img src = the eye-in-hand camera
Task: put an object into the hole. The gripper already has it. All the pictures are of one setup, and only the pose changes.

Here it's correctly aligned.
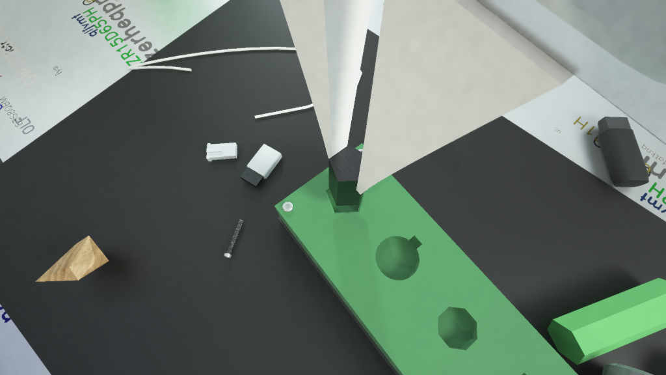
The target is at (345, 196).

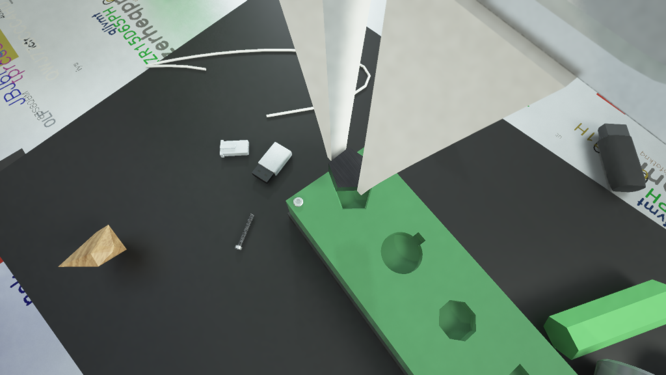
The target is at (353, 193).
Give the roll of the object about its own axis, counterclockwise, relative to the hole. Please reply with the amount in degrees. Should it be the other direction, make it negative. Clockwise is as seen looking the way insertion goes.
1
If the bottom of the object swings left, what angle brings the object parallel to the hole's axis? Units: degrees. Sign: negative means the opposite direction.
-3
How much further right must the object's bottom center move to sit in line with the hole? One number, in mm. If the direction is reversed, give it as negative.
6.1
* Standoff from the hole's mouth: 17.8 mm

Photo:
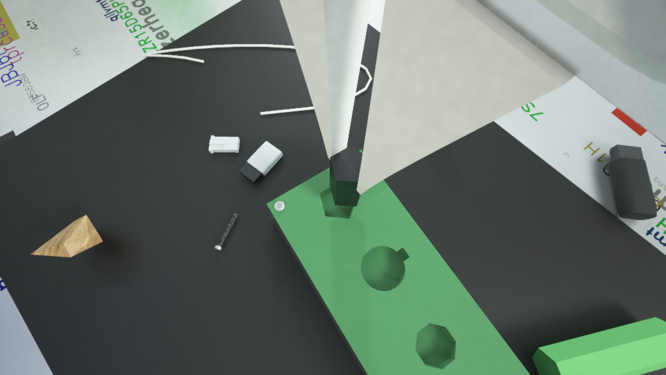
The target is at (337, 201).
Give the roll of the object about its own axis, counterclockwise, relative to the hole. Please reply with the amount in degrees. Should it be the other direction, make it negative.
0
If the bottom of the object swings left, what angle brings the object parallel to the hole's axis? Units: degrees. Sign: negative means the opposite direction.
0
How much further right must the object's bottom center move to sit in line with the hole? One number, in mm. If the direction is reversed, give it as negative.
-4.2
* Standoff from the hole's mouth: 9.0 mm

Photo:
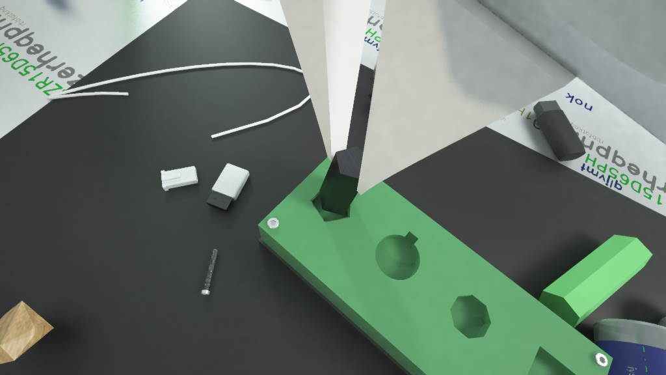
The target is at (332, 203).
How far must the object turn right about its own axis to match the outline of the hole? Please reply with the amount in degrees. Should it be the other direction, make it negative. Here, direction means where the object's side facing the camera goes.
25
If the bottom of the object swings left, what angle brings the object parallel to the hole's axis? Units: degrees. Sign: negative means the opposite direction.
-6
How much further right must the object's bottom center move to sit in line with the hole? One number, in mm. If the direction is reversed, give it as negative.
-1.0
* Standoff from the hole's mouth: 1.6 mm

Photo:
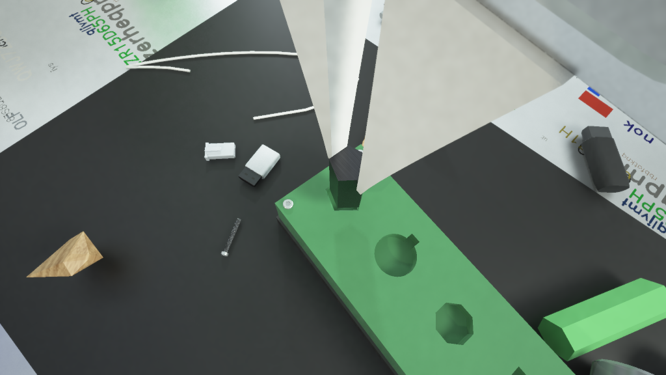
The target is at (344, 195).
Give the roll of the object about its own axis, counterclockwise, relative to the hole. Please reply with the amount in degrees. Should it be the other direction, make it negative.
0
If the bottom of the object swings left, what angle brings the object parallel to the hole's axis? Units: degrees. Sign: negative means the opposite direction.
3
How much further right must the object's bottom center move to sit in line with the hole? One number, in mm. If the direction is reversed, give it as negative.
-1.2
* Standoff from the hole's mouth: 11.6 mm

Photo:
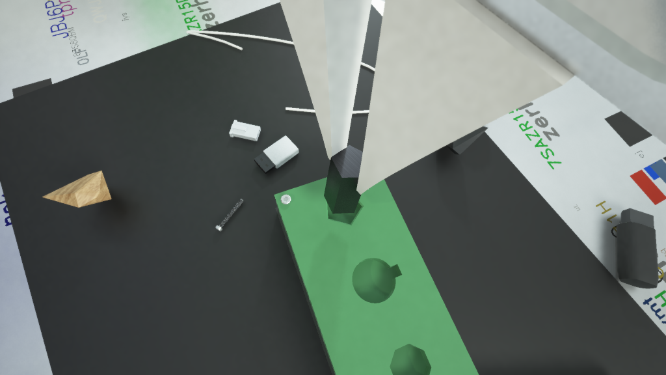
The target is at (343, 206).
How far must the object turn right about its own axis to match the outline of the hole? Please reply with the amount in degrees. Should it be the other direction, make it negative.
-20
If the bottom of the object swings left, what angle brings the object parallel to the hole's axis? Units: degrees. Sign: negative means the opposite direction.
0
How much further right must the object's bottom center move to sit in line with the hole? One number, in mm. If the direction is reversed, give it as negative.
1.8
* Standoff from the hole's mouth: 13.3 mm

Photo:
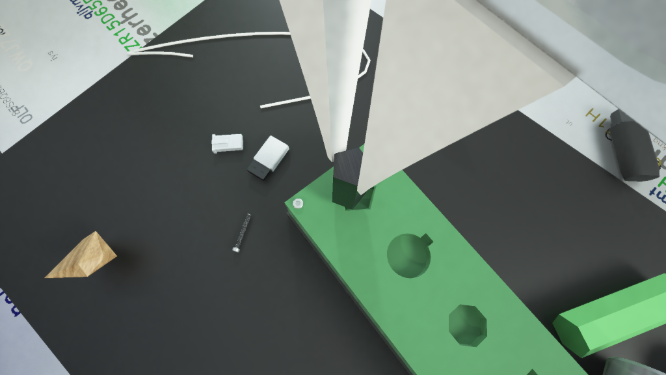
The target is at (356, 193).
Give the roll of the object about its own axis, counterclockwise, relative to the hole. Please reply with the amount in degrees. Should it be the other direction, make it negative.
-24
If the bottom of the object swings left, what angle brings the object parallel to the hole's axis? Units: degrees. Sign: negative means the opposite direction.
1
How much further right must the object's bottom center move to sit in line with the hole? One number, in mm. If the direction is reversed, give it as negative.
4.9
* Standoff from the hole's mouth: 5.3 mm

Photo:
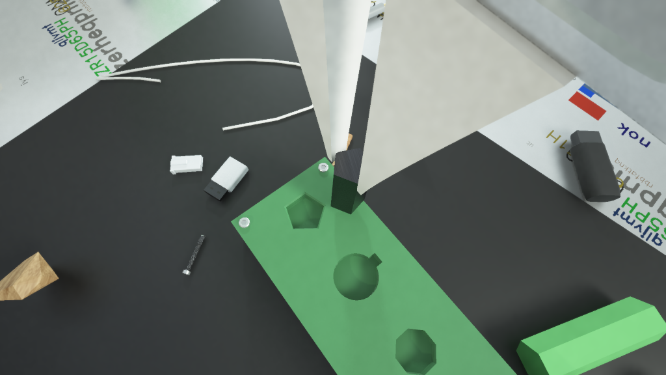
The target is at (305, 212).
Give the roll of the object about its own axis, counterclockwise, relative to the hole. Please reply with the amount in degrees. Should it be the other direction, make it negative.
-25
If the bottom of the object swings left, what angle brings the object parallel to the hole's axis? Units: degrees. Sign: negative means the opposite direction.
-1
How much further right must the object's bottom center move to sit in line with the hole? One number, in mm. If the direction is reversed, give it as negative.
-22.8
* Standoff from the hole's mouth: 6.7 mm
